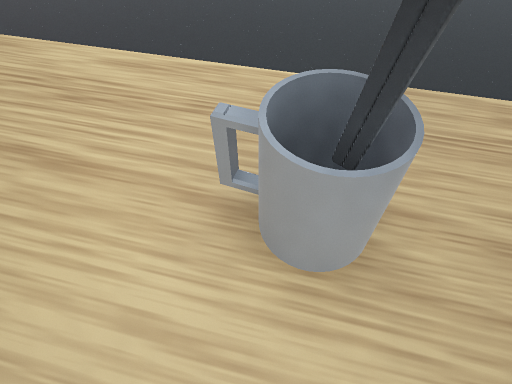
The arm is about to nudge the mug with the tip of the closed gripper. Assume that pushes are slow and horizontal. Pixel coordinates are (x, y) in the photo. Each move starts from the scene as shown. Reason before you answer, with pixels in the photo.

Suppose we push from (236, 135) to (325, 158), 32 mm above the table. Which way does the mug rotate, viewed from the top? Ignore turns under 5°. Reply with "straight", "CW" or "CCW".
Center of mass: (311, 181)
Looking along the push, its line passes 29 mm left of the center of mass.
Pushing on the left turns it clockwise.
Answer: CW

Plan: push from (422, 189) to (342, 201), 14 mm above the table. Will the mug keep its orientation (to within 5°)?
Center of mass: (311, 181)
Looking along the push, its line passes 1 mm left of the center of mass.
That leaves almost no lever to turn it.
Answer: Yes

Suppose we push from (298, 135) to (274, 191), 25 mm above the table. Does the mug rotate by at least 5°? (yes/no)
Center of mass: (311, 181)
Looking along the push, its line passes 21 mm right of the center of mass.
Pushing on the right turns it counterclockwise.
Answer: yes
